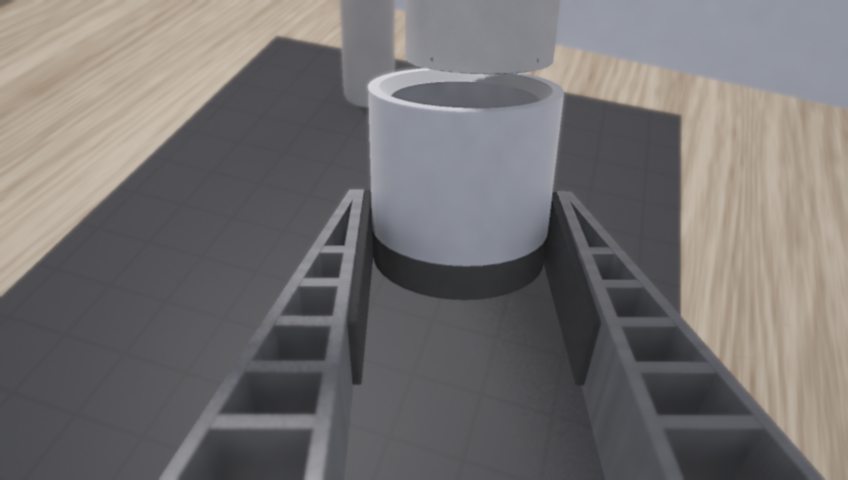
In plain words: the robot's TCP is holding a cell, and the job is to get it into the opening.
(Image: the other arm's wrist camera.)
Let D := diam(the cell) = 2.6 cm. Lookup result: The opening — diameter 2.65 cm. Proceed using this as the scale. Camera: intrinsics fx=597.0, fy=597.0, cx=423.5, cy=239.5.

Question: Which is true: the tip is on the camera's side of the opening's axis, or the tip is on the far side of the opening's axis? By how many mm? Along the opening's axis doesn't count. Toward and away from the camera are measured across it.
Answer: 1.9 mm to the far side
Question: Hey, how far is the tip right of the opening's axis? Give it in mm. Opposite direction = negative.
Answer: +2.1
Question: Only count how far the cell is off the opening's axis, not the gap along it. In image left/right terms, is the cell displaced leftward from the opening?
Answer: No
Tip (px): [478, 60]
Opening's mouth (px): [465, 86]
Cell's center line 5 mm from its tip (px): [480, 30]
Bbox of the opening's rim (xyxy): [390, 71, 541, 105]
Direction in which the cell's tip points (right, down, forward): [-0.01, 0.89, 0.45]
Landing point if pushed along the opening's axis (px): [477, 84]
